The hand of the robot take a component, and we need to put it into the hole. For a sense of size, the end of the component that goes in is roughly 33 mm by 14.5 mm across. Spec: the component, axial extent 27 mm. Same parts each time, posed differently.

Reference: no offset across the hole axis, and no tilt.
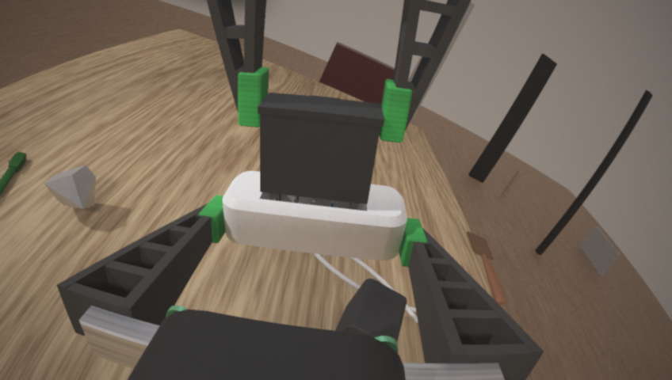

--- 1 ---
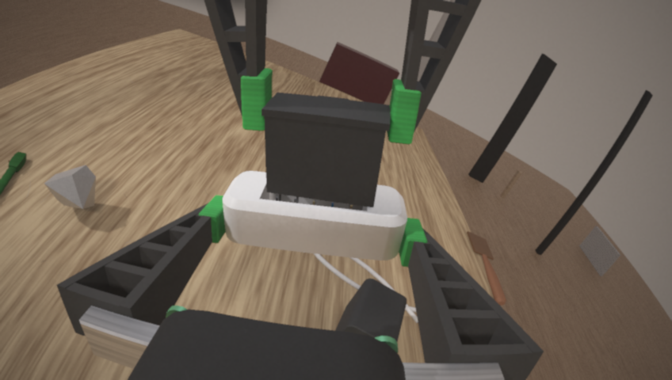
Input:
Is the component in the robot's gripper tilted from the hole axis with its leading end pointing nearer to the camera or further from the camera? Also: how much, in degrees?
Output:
3 degrees further
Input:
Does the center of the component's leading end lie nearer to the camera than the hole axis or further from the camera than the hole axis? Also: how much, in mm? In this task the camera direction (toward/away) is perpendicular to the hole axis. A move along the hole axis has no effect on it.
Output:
0.7 mm nearer
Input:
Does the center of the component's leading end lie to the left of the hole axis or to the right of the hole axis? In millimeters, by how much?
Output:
2.4 mm right
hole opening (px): (315, 192)
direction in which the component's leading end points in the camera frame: [-0.08, 0.83, 0.56]

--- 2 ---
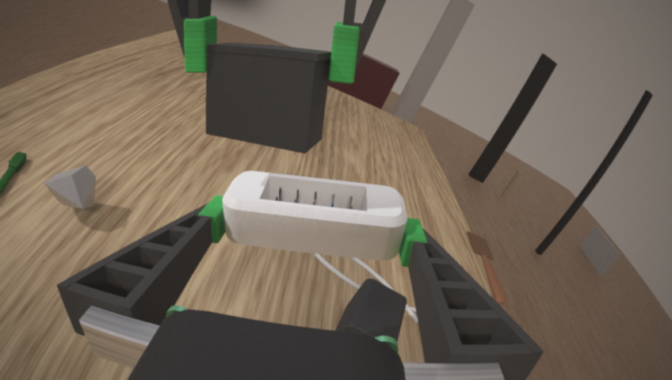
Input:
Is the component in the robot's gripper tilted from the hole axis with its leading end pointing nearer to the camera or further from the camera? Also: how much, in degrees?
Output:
5 degrees nearer
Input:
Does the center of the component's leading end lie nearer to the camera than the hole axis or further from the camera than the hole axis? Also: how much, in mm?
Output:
3.0 mm further
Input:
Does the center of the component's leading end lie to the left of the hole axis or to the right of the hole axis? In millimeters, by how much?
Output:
17.0 mm left
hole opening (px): (315, 192)
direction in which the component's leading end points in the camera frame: [-0.12, 0.89, 0.43]

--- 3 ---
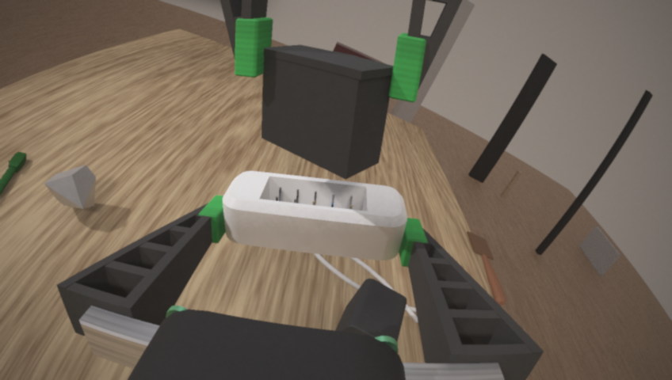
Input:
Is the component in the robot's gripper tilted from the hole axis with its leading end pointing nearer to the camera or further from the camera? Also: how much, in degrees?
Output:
0 degrees
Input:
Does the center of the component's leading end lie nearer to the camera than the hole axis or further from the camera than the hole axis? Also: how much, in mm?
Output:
5.2 mm nearer
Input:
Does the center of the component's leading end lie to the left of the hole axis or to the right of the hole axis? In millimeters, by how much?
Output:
0.4 mm left
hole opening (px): (315, 192)
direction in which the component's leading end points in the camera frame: [-0.10, 0.85, 0.51]

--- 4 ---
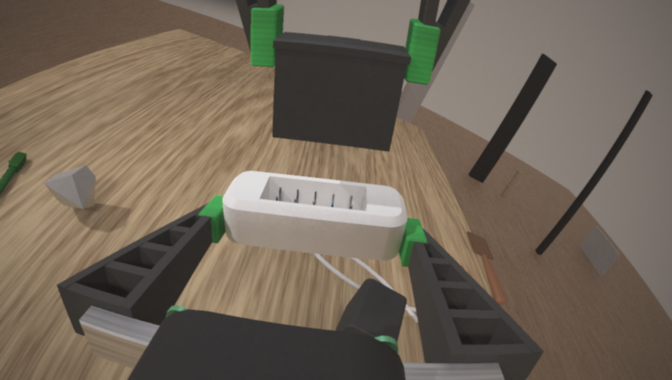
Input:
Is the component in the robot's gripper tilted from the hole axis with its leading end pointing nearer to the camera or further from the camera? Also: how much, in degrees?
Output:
4 degrees further
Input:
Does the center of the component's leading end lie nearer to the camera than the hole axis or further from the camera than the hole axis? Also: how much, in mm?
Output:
0.4 mm nearer
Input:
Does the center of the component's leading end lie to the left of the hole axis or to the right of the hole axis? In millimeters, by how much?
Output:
3.6 mm right
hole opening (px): (315, 192)
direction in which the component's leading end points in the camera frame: [-0.11, 0.82, 0.56]

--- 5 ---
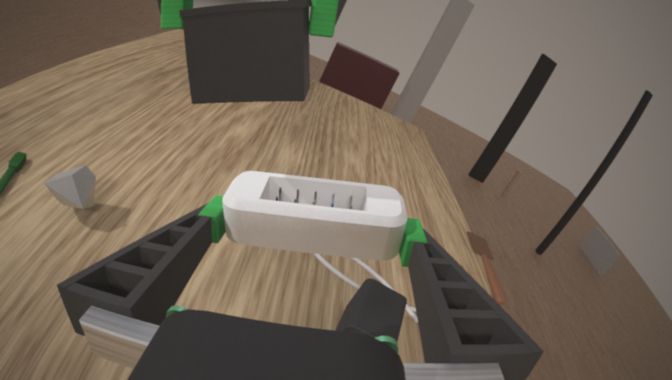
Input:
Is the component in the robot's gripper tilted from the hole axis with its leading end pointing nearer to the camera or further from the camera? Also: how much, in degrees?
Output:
1 degree nearer
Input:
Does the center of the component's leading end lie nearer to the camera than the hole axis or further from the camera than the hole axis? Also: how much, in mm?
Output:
4.9 mm further
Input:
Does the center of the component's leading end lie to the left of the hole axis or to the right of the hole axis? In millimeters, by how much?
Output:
20.7 mm left
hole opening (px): (315, 192)
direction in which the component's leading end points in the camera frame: [-0.01, 0.86, 0.51]

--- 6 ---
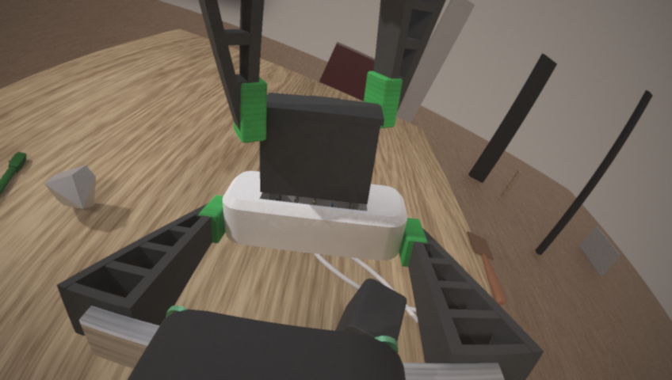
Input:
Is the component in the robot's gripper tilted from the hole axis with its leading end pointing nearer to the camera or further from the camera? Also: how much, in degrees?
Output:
0 degrees
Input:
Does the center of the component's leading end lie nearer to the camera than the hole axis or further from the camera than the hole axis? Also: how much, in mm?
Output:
0.2 mm nearer
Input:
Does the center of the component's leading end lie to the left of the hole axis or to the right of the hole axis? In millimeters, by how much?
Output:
0.0 mm
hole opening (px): (315, 192)
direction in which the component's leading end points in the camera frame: [-0.10, 0.86, 0.51]

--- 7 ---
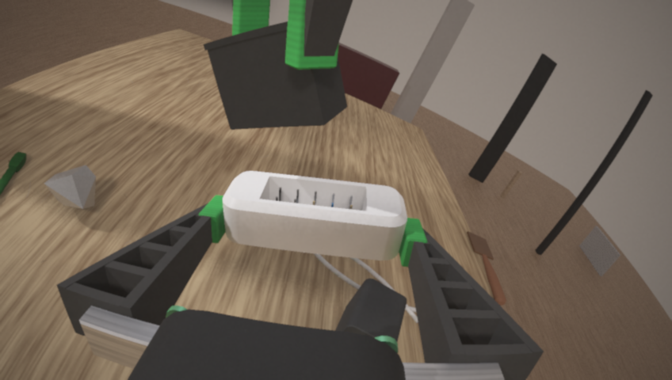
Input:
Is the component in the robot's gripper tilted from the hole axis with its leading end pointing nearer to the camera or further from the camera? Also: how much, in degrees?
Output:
3 degrees nearer
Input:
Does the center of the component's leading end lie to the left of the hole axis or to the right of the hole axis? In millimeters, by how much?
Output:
10.1 mm left
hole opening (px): (315, 192)
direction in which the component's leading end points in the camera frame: [0.19, 0.86, 0.48]
